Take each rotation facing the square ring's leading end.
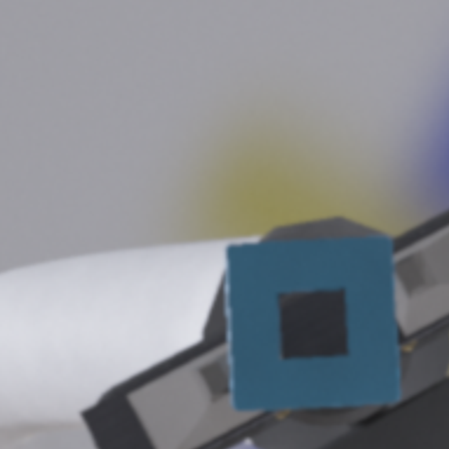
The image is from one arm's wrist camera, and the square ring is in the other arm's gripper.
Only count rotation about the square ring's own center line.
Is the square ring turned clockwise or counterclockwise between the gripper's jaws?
clockwise
